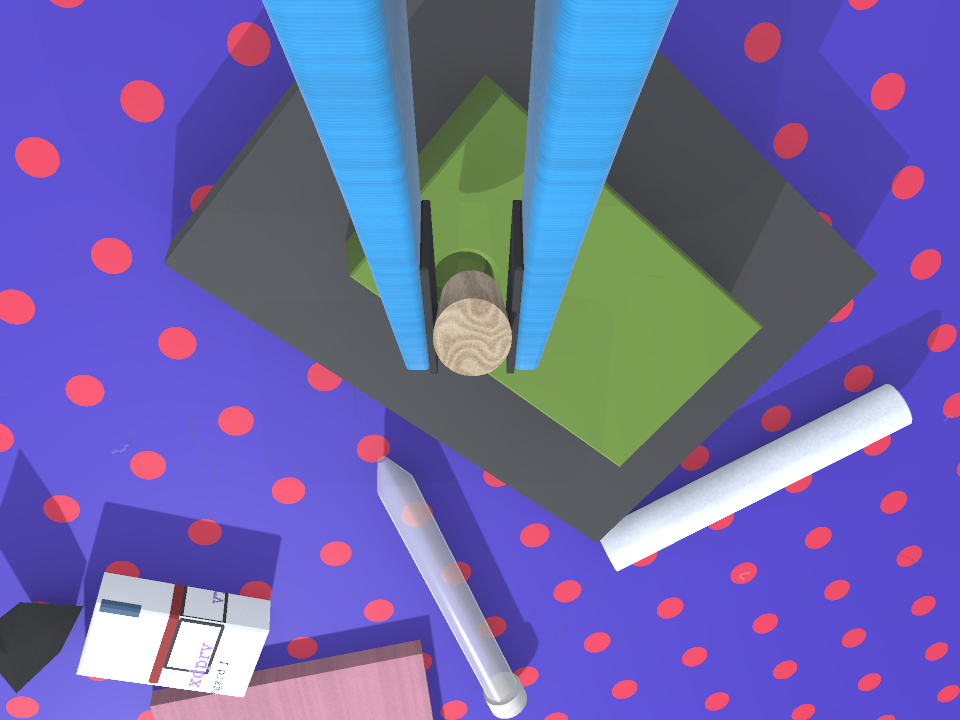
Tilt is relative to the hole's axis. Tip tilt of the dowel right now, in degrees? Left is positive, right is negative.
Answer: -3°

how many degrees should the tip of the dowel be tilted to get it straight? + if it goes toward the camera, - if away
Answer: +19°
